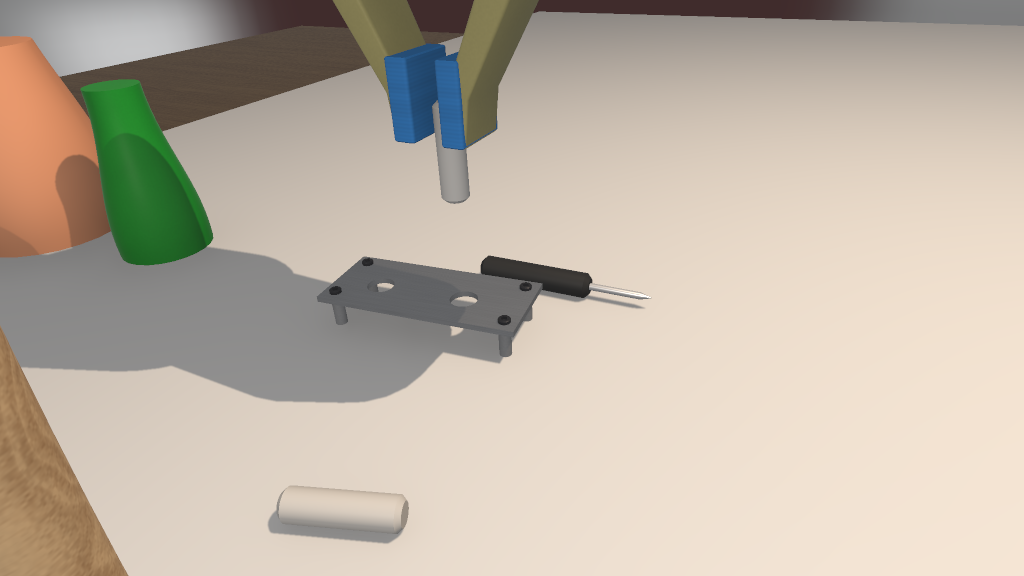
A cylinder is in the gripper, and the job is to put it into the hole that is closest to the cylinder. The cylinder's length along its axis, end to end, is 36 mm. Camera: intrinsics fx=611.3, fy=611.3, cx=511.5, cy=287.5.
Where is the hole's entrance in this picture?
[463, 298]

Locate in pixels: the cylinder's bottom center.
[456, 199]

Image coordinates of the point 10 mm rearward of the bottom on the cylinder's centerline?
[453, 173]

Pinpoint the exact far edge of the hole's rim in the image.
[463, 291]

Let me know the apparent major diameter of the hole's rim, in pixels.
28

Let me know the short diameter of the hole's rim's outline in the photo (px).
15

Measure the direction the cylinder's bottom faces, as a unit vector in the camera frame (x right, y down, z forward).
[0.04, 0.86, 0.51]

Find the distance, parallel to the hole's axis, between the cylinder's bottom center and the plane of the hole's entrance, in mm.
42.7 mm

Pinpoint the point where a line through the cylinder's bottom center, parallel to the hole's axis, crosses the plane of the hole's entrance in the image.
[464, 298]

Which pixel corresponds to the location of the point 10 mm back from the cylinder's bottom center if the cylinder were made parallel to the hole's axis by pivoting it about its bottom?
[453, 173]

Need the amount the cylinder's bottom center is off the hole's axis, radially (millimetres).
0.3
